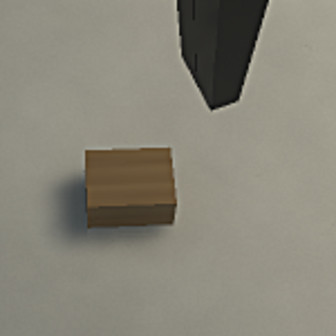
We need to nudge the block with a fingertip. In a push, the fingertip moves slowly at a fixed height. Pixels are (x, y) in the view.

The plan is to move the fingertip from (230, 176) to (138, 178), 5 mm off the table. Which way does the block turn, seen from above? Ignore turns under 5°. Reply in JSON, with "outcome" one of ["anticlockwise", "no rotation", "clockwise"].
{"outcome": "anticlockwise"}
